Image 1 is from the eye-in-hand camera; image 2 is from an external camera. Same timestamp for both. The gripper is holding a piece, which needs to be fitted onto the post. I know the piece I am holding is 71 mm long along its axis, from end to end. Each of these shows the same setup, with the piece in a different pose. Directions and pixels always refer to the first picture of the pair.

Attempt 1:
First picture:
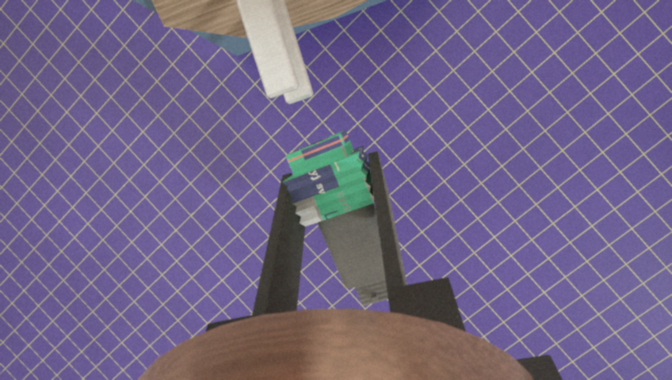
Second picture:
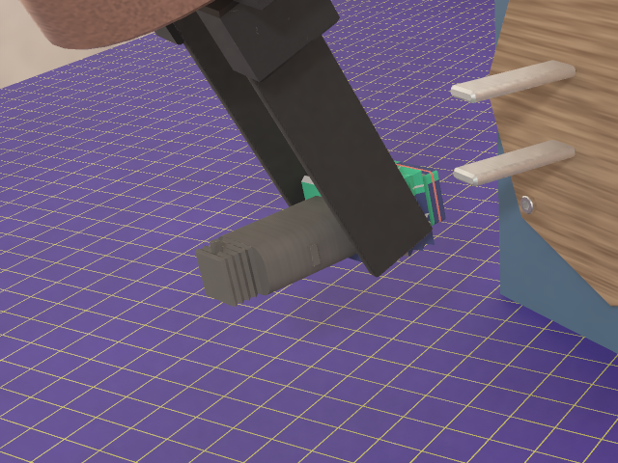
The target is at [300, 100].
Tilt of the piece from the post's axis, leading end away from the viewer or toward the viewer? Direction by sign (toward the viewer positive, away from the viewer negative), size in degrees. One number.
4.0
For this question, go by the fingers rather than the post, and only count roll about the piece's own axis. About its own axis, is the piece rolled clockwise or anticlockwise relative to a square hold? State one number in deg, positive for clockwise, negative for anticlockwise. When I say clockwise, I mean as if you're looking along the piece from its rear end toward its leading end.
-5.0
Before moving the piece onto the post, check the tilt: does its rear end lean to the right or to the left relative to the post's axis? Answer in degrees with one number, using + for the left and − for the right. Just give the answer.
-5.0

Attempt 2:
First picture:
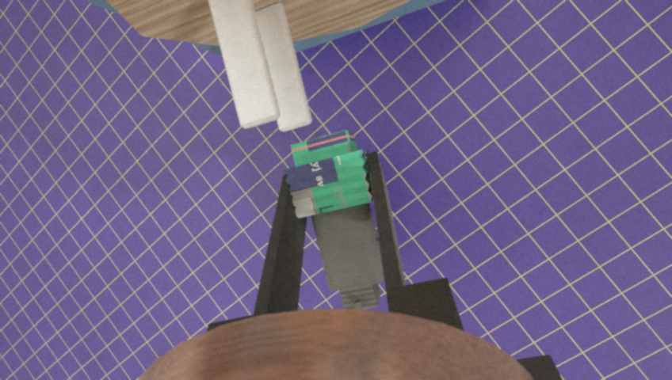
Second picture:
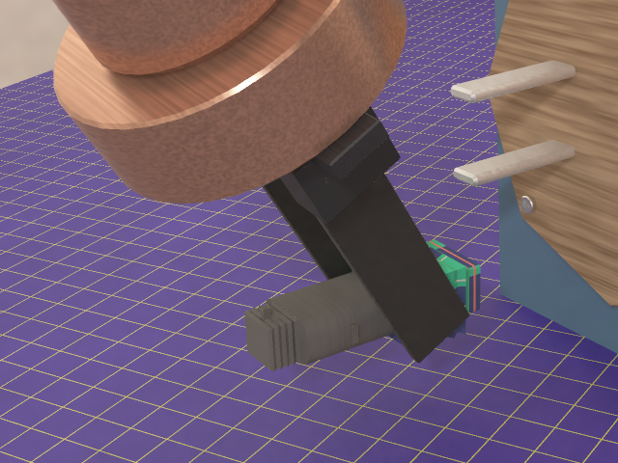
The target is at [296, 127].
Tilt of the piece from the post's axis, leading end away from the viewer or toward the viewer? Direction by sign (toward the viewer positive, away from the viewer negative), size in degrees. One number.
0.0
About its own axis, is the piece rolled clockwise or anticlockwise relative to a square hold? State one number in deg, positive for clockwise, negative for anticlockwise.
-4.8
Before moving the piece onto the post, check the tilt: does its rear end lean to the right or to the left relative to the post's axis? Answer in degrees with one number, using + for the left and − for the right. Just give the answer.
0.0
